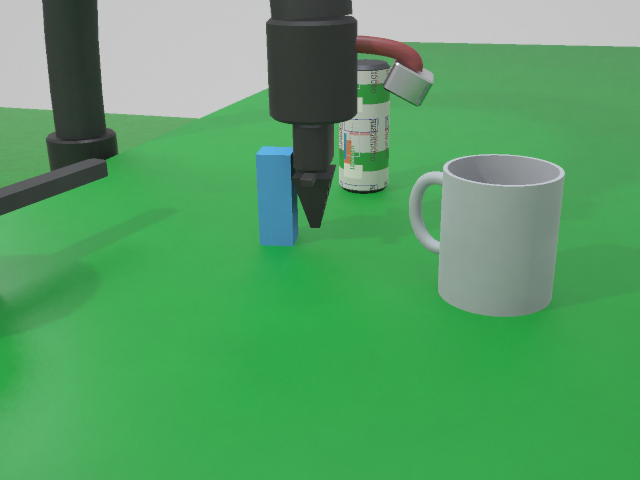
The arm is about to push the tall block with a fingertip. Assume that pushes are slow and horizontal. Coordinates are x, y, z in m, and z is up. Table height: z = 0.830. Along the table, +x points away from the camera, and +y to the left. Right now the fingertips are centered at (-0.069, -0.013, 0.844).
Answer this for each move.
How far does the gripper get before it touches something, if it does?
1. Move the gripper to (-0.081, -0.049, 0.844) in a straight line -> All the way
